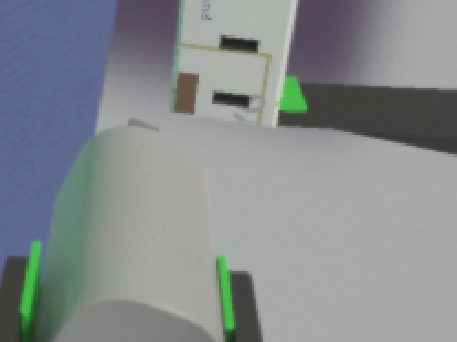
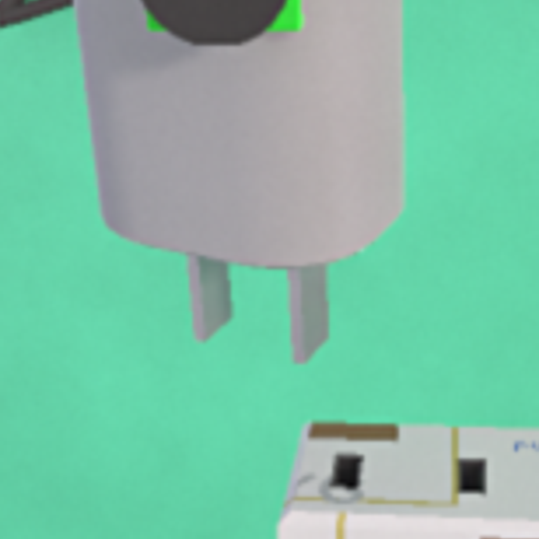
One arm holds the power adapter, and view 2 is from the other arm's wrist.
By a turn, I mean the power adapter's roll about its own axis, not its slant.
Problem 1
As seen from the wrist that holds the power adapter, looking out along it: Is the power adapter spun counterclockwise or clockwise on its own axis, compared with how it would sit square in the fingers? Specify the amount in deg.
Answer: clockwise, 21.4°
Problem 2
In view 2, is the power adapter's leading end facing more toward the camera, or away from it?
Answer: away
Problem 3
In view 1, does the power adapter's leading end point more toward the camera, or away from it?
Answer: away
